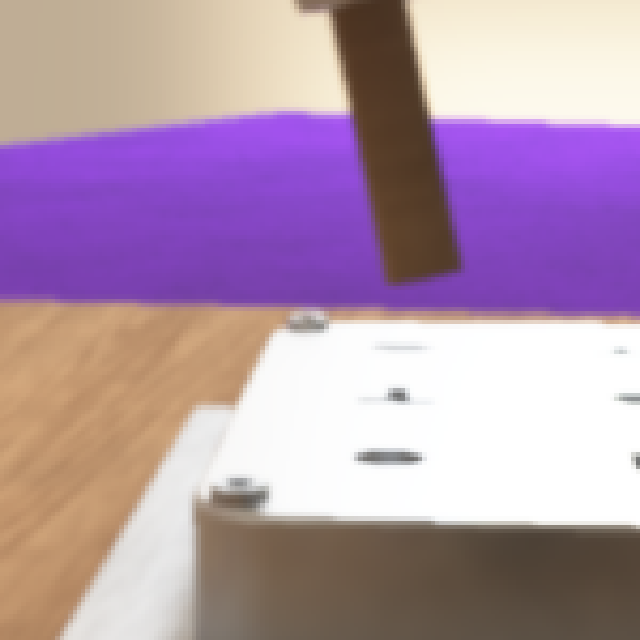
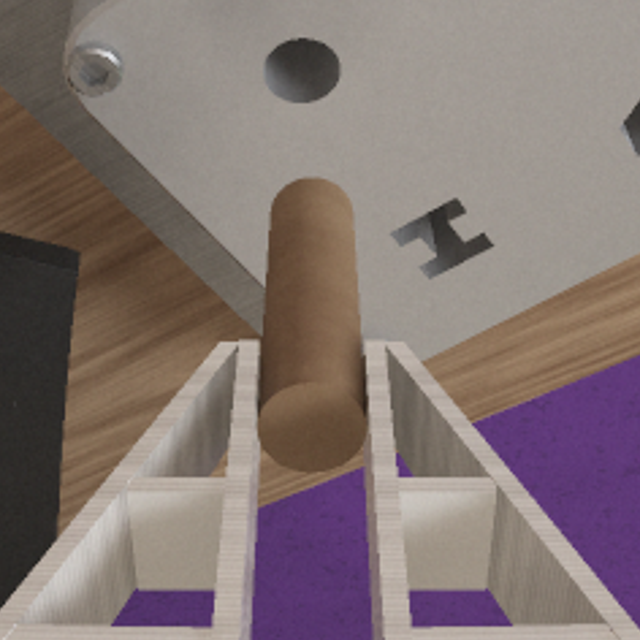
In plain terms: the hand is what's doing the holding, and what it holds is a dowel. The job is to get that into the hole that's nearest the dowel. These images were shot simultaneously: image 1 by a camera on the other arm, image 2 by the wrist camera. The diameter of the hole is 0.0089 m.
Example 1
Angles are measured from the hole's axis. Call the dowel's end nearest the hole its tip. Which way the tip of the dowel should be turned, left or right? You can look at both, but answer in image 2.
It should be turned to the left.
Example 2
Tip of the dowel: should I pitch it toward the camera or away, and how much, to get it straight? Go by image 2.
Toward, 13°
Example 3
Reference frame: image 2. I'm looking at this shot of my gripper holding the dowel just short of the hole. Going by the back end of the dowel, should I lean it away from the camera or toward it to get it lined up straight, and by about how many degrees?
Away from the camera, 13°
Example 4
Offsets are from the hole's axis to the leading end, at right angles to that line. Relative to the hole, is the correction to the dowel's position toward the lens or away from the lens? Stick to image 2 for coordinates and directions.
Toward the lens
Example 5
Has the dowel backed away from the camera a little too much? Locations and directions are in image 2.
Yes
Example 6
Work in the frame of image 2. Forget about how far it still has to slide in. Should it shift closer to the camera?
Yes
